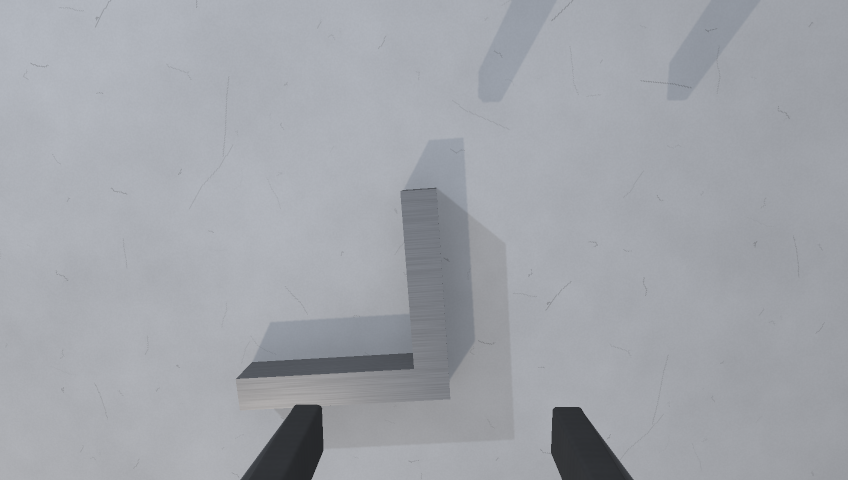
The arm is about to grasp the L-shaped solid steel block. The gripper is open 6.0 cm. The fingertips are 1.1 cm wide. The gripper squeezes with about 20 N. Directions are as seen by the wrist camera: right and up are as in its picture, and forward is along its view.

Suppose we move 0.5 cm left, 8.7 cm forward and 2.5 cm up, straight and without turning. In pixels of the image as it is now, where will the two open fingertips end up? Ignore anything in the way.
(354, 293) and (485, 294)

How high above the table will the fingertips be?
-0.6 cm

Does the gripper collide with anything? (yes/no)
yes
